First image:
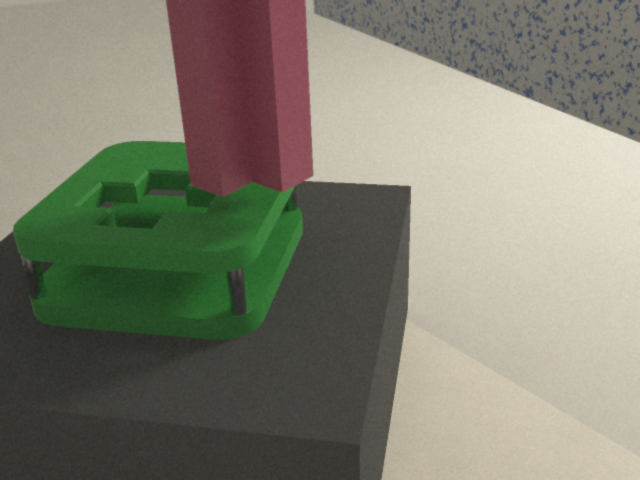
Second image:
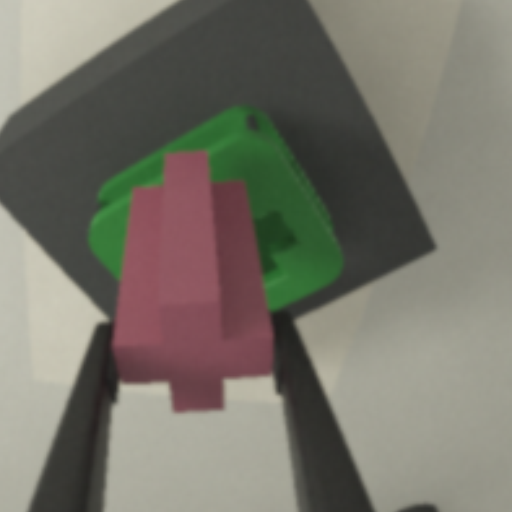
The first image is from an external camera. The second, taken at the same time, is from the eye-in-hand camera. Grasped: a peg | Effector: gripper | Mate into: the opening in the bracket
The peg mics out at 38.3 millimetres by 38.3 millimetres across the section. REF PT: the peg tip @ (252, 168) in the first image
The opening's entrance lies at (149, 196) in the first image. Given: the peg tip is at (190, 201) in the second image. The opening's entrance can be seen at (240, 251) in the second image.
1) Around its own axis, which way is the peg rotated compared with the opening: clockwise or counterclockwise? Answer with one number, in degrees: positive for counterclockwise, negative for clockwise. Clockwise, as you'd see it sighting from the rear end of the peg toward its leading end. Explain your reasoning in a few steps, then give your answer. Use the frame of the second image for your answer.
Across its leading end, its midline runs from (135, 205) to (244, 197)
Matched to the opening, that would run from (145, 227) to (237, 174)
So it's rolled about 29° clockwise
Answer: -29

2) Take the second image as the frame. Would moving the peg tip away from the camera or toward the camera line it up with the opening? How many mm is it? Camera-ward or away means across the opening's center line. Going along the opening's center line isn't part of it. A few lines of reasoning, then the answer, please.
The second image: leading end at (190, 201), opening at (240, 251)
The first image: leading end at (252, 168), opening at (149, 196)
Let g be the gap along the axis, d the offset away from the second image's camera, and s the offset to the right in the second image
s ≈ -17.6 mm
In the second image it looks -19.0 mm out along the axis: 0.59 g + 0.81 d + 0.05 s = -19.0
In the first image it looks 4.3 mm out along the axis: 0.92 g + 0.33 d - 0.23 s = 4.3
Solving: g = 11.2 mm, d = -30.6 mm
Answer: Away, 30.6 mm

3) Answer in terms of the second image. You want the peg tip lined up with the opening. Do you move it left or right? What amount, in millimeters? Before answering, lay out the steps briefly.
Leading end at (190, 201), opening at (240, 251)
Gap along the axis ≈ 11.3 mm
Pushed straight in, it lands at (190, 185)
Its miss has a component of 46.8 px left
Scale that way ≈ 2.65 px/mm
Offset = 46.8 / 2.65 = 17.7 mm
Answer: Right, 17.7 mm

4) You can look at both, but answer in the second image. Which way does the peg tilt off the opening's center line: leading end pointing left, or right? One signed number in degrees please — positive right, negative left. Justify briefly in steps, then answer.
Leading end at (190, 201)
50 mm back along its center line: (192, 292)
If it were straight, that would be at (188, 294)
The difference has a component of 4.1 px right
At about 3.57 px/mm, that's 4.1 / 3.57 = 1.1 mm
Its rear end leans asin(1.1 / 50) = 1° that way, so its leading end points left
Answer: -1

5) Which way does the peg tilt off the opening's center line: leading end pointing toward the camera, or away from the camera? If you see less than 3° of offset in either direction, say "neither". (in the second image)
neither

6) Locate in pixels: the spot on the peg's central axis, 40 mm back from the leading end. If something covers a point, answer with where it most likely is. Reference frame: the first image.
(240, 40)

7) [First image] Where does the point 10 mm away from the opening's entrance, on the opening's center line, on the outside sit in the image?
(145, 168)

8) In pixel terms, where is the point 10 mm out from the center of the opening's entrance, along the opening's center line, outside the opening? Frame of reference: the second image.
(242, 266)

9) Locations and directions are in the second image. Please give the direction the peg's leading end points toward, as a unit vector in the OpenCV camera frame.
[-0.01, -0.53, 0.85]

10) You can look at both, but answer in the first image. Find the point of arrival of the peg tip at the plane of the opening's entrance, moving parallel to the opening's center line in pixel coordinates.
(254, 201)
